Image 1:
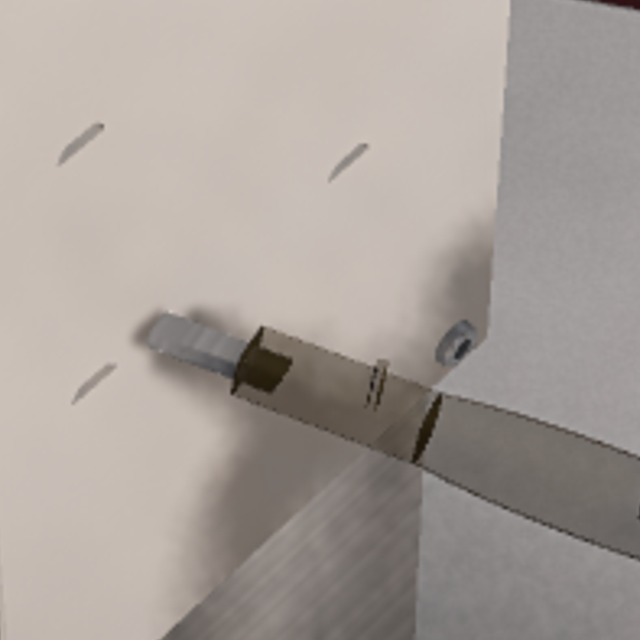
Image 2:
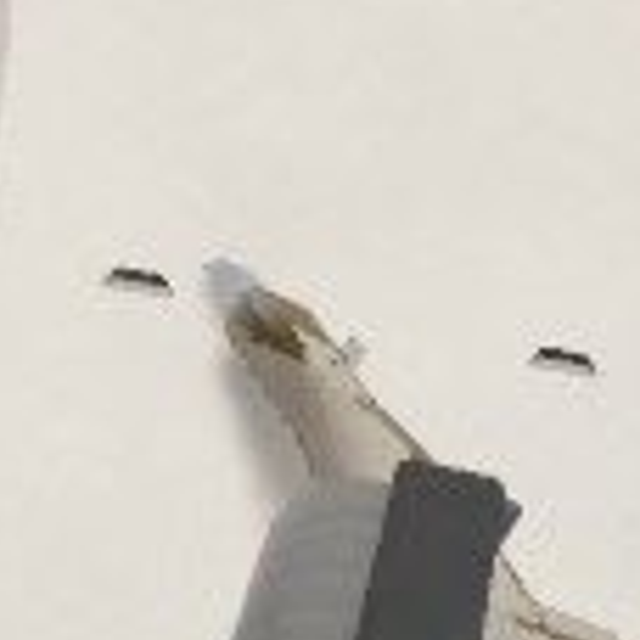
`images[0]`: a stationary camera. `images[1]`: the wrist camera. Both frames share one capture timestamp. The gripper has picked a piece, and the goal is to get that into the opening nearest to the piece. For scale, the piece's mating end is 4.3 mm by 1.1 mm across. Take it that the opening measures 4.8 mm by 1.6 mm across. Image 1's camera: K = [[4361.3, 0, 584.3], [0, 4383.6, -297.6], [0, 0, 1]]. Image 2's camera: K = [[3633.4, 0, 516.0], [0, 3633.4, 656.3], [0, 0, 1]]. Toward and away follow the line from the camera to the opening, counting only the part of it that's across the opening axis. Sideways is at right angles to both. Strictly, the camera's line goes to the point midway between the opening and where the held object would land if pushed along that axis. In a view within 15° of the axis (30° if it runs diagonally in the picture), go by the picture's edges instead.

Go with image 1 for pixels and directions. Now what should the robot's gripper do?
Tilt the piece's tail end 18° down in the image and 10° toward the camera, pivoting on its tip. Roll it 20° counterclockwise, as seen from its tail end. Move the piece 6.3 mm down in the image. Then slide it straight in.

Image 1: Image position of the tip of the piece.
(157, 326)

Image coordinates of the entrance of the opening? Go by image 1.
(93, 381)

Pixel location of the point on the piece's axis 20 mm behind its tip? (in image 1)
(396, 416)

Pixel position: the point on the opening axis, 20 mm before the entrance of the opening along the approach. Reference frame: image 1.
(281, 537)

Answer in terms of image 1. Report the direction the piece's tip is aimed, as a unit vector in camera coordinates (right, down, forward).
[-0.93, -0.32, 0.19]

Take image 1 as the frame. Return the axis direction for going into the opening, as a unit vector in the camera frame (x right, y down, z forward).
[-0.75, -0.52, 0.41]

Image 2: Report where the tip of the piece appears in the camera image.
(232, 271)

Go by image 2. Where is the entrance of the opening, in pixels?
(138, 281)

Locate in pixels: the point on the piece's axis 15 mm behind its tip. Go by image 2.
(306, 377)

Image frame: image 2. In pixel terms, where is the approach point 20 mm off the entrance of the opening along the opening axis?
(121, 406)

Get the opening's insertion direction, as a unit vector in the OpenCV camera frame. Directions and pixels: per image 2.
[-0.04, -0.47, 0.88]

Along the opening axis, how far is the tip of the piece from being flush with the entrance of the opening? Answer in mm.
1.1 mm

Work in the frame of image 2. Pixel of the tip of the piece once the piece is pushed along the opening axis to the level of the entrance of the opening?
(232, 265)

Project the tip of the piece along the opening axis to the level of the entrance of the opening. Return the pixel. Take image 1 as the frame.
(146, 317)

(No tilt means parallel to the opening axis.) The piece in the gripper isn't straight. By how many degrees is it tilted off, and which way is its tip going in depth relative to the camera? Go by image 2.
3°, tip toward the camera

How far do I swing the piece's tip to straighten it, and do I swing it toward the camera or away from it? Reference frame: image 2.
3°, away from the camera
